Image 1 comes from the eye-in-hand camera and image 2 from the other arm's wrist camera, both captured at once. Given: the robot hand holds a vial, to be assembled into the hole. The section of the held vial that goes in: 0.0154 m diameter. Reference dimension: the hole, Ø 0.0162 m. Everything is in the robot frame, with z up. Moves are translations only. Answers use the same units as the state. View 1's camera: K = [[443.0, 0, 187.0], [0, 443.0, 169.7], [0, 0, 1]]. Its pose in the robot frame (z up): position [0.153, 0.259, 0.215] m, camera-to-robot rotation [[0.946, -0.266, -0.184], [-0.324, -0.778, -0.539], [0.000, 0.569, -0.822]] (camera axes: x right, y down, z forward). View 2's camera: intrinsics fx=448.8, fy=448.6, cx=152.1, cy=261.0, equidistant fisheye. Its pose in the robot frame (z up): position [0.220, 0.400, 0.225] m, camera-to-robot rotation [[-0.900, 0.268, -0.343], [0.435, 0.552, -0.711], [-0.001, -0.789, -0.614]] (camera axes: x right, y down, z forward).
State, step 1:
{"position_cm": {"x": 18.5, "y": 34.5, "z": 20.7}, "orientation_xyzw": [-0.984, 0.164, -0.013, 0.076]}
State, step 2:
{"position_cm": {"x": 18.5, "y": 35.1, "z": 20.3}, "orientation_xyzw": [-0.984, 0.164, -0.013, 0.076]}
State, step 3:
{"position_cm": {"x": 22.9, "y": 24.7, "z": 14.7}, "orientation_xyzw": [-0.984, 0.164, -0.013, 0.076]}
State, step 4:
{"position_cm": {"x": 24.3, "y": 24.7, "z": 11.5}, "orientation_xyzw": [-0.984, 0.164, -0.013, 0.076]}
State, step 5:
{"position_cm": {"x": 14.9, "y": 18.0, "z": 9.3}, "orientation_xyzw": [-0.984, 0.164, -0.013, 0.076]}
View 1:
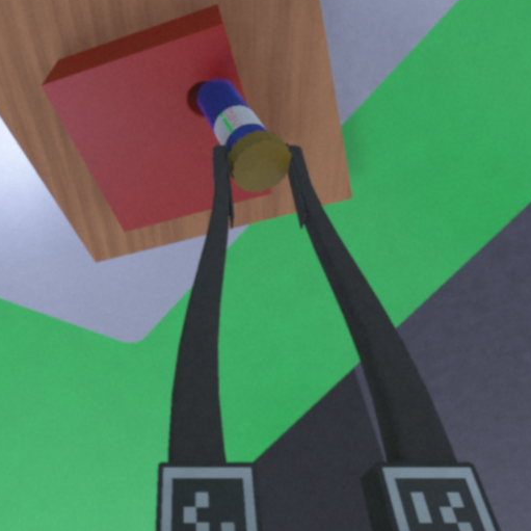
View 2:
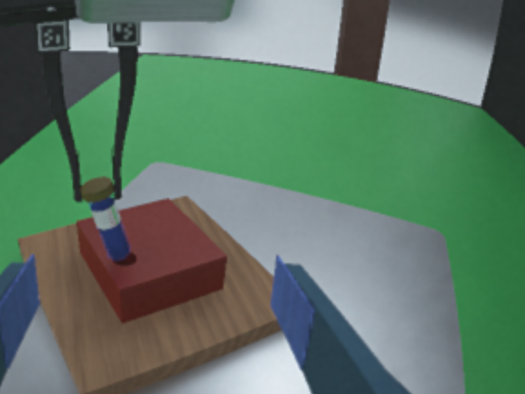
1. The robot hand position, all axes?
{"x": 14.9, "y": 18.0, "z": 9.3}
